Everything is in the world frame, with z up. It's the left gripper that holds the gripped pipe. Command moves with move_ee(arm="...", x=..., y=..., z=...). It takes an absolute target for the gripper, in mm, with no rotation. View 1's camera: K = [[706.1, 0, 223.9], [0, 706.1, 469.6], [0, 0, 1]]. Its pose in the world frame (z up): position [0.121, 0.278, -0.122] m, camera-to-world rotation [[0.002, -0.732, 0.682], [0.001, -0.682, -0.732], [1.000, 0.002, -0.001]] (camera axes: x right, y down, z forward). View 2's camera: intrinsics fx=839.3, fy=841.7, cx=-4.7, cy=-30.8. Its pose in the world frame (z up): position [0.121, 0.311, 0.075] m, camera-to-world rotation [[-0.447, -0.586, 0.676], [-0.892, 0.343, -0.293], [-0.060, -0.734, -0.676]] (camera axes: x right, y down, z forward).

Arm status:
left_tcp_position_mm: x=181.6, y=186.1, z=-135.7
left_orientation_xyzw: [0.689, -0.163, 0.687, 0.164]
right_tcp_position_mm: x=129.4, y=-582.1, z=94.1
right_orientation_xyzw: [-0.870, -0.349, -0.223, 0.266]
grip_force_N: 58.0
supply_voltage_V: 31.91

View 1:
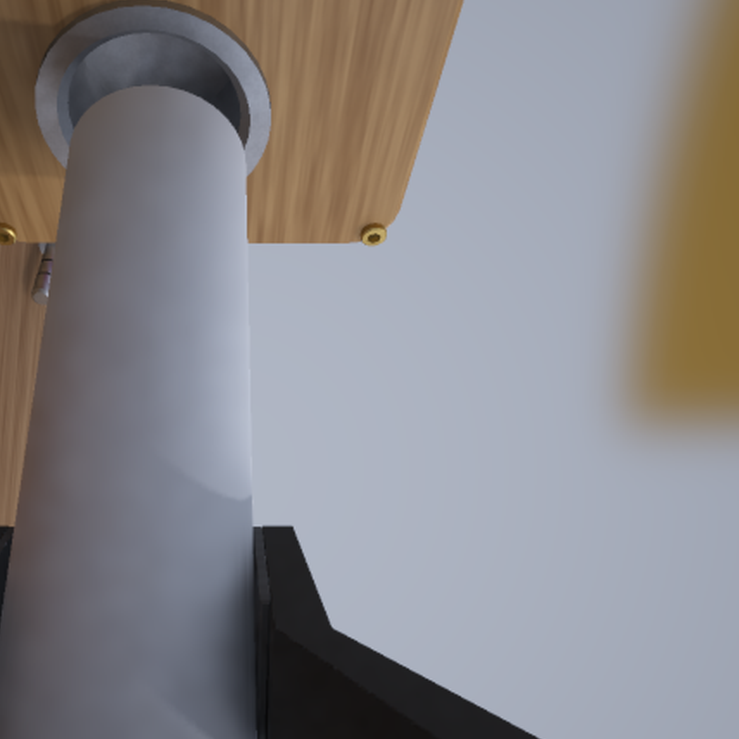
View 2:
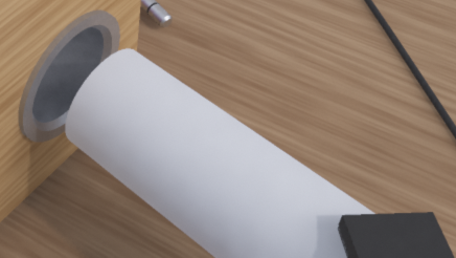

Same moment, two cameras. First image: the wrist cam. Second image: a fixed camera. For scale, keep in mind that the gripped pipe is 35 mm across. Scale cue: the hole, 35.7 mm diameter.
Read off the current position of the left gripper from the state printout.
x=181.6, y=186.1, z=-135.7

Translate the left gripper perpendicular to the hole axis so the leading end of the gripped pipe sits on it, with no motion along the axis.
move_ee(arm="left", x=181.6, y=186.1, z=-137.0)
